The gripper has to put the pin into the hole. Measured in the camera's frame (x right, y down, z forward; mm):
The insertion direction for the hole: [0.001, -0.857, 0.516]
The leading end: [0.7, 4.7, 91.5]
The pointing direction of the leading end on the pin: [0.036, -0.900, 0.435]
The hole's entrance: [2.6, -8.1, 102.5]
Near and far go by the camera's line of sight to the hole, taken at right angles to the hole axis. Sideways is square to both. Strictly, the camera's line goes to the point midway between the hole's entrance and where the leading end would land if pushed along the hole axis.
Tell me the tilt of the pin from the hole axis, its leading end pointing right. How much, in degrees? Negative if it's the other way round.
2.1
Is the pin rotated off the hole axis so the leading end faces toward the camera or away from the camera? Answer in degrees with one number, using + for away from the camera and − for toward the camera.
-5.2
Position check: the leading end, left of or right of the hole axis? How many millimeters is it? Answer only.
Left, 1.8 mm
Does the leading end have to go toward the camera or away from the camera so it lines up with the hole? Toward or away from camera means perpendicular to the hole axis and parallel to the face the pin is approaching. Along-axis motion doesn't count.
Away
